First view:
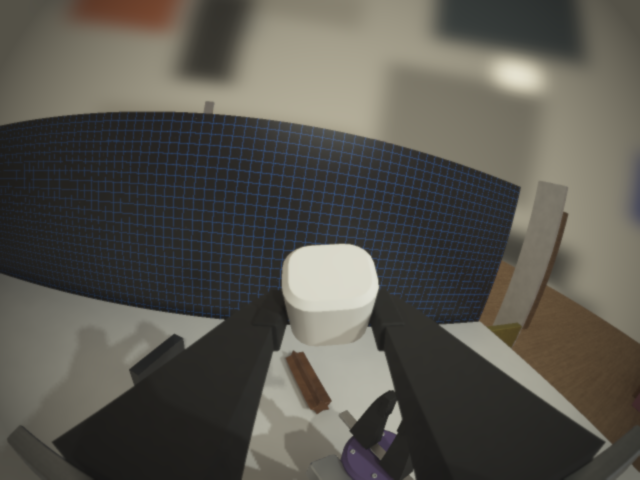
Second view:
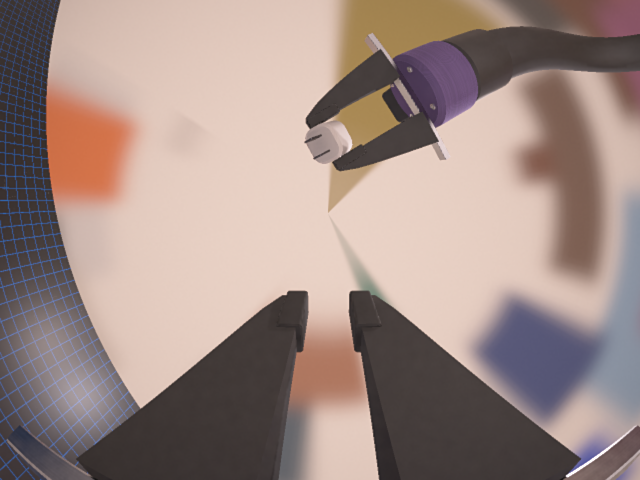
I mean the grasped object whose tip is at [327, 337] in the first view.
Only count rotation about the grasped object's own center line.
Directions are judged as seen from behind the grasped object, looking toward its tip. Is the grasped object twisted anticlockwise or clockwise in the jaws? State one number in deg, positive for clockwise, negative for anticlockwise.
-5
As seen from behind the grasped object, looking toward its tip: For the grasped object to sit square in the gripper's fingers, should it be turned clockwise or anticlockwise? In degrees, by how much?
clockwise, 5 degrees
